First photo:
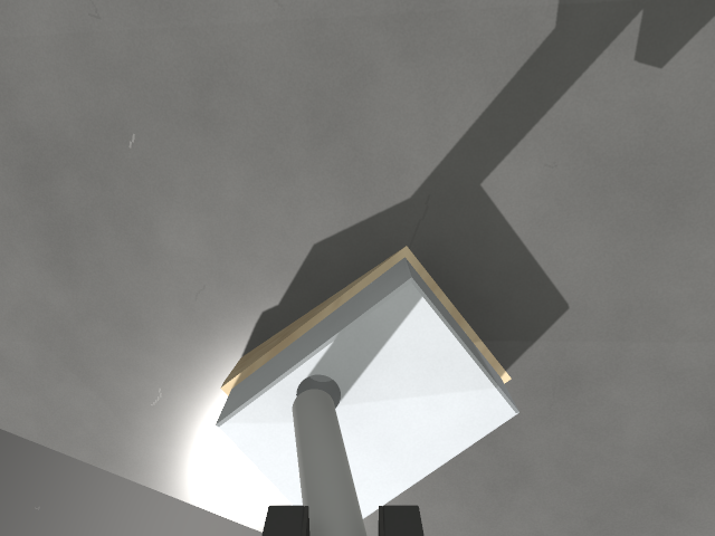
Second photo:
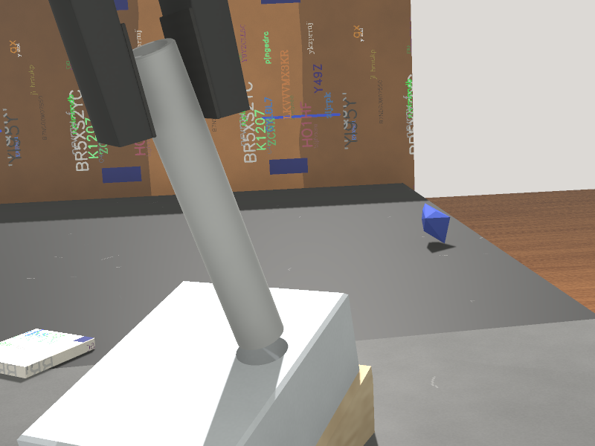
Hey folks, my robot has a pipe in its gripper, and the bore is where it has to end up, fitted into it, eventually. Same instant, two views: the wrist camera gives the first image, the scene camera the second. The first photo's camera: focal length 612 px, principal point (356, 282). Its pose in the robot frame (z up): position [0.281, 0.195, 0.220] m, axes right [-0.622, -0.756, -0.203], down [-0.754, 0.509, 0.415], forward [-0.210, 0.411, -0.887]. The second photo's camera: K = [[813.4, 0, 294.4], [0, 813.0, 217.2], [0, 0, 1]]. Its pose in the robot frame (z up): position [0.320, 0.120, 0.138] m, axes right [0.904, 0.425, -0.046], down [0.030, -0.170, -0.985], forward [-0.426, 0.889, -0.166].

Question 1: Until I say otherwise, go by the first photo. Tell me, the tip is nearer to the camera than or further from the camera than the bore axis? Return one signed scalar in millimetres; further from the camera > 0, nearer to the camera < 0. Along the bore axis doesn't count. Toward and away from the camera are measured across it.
3
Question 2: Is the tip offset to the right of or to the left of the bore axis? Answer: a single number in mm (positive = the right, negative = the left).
-1
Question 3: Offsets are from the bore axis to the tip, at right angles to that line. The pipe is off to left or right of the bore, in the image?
Left
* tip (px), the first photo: (313, 408)
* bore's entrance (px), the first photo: (318, 395)
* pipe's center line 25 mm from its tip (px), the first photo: (321, 452)
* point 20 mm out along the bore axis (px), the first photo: (314, 427)
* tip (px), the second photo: (260, 334)
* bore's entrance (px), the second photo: (261, 350)
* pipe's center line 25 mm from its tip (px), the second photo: (229, 255)
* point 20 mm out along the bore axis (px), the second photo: (248, 283)
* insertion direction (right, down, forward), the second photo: [0.15, 0.91, 0.39]
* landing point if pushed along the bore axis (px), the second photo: (262, 343)
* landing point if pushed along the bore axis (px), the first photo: (313, 404)
